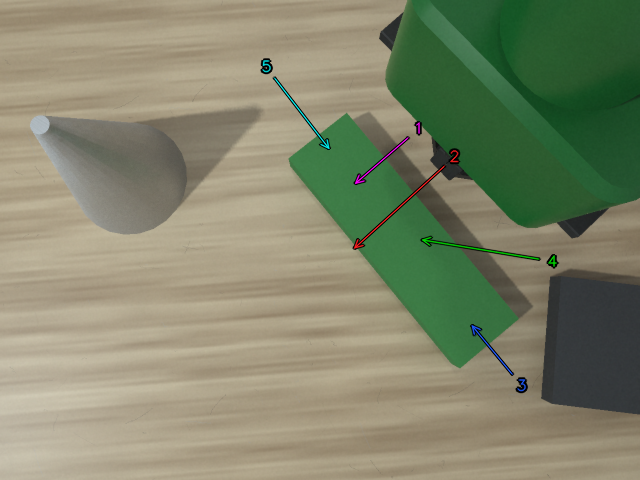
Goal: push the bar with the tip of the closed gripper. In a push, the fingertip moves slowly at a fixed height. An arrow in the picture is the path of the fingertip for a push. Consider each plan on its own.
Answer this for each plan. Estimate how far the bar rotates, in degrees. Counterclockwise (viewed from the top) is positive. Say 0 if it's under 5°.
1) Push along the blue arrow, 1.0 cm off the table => 0
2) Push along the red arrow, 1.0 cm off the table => 32
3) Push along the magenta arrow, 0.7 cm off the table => 16
